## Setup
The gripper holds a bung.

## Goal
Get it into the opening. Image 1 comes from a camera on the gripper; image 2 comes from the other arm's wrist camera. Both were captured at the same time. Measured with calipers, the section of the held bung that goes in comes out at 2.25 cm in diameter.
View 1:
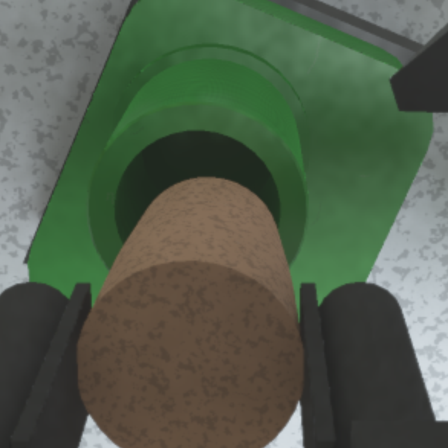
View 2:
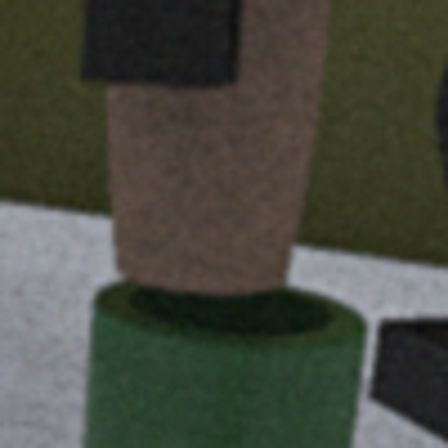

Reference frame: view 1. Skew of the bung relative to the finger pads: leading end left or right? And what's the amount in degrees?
0°
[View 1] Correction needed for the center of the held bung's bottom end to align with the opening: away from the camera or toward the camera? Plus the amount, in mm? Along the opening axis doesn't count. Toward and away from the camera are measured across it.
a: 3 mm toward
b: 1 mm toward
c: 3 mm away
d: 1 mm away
a
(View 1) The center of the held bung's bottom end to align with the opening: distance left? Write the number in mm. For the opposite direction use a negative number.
2
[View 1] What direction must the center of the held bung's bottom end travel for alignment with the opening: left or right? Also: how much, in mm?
left, 2 mm
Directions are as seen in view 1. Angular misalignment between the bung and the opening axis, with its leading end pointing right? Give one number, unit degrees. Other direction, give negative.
0
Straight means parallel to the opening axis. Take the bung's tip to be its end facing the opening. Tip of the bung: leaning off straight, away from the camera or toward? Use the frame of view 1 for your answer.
Toward
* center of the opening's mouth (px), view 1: (197, 210)
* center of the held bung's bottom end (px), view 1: (208, 244)
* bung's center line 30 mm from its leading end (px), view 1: (191, 362)
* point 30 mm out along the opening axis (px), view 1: (179, 307)
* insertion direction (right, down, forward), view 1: [0.00, -0.14, 0.99]
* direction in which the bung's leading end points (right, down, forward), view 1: [0.01, -0.17, 0.98]
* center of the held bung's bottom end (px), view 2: (201, 272)
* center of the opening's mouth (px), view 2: (231, 306)
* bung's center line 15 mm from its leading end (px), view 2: (210, 138)
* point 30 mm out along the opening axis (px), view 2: (258, 40)
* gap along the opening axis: 4 mm
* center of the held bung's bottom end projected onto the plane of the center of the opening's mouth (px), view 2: (197, 305)
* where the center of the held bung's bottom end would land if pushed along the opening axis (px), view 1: (209, 234)
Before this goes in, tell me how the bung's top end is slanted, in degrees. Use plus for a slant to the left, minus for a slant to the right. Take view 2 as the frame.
+2°
